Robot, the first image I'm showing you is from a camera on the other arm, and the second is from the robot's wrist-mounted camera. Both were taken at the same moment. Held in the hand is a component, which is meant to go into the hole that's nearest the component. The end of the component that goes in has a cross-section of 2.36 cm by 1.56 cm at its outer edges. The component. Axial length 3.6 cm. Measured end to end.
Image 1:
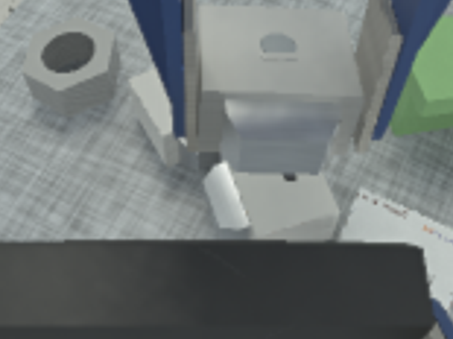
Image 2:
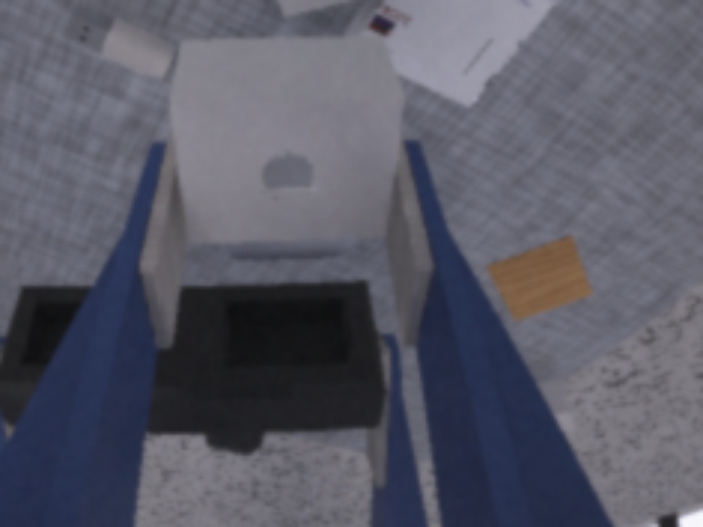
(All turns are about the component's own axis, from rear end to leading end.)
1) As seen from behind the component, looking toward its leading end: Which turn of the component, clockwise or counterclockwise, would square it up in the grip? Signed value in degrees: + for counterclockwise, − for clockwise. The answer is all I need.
-2
